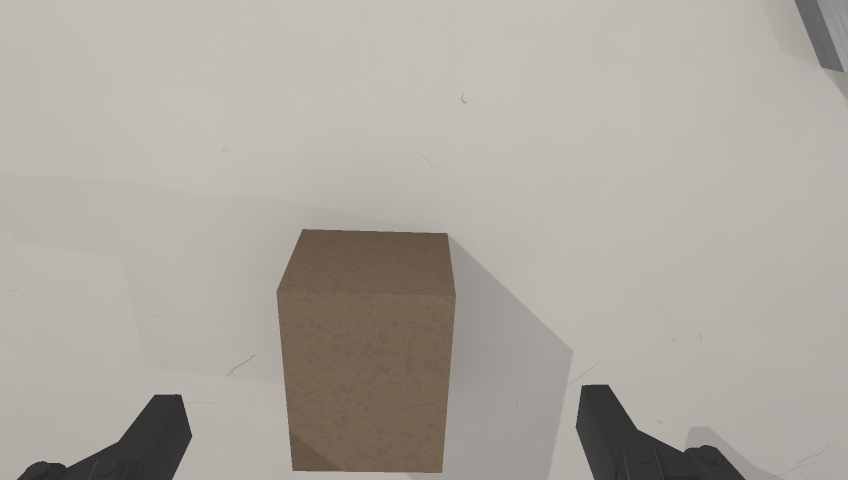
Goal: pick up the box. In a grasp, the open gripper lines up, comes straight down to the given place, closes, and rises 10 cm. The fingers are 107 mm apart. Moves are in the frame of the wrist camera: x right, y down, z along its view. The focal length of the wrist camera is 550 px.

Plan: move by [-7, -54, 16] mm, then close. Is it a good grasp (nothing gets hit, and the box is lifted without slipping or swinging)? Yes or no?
No
